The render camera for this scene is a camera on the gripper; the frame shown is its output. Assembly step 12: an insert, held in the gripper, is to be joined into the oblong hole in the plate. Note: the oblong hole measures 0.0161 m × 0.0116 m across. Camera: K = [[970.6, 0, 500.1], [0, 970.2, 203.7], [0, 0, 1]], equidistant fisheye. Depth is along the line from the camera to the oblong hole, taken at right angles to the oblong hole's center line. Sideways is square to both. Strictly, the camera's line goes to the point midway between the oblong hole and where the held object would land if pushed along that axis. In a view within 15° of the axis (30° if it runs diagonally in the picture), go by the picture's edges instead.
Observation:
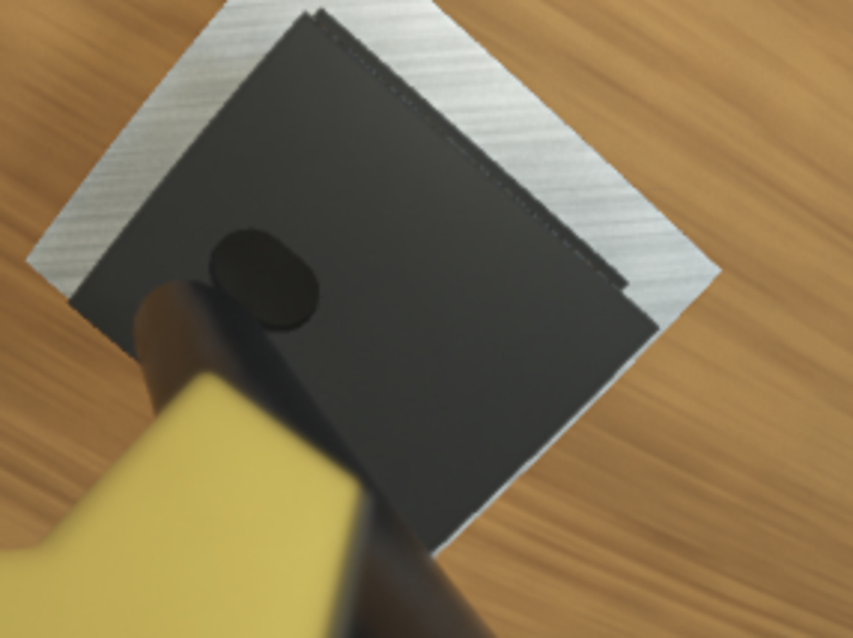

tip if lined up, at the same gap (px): [230, 350]
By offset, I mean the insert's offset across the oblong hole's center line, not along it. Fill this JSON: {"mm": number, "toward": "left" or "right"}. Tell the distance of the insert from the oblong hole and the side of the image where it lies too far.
{"mm": 3, "toward": "left"}
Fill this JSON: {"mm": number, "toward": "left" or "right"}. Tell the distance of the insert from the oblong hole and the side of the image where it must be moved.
{"mm": 3, "toward": "right"}
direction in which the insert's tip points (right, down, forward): [-0.44, -0.19, 0.88]
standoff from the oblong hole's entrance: 25 mm
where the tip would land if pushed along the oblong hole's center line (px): [239, 272]
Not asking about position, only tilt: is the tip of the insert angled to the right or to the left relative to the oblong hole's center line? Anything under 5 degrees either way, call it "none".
left
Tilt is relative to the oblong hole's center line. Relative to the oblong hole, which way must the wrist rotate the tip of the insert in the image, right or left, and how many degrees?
Right, 17 degrees
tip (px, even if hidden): [200, 340]
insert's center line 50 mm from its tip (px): [328, 586]
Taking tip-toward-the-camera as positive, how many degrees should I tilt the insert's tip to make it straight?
12 degrees
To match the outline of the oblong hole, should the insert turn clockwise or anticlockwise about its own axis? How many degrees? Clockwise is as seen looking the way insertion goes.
clockwise, 1 degree
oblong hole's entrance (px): [263, 281]
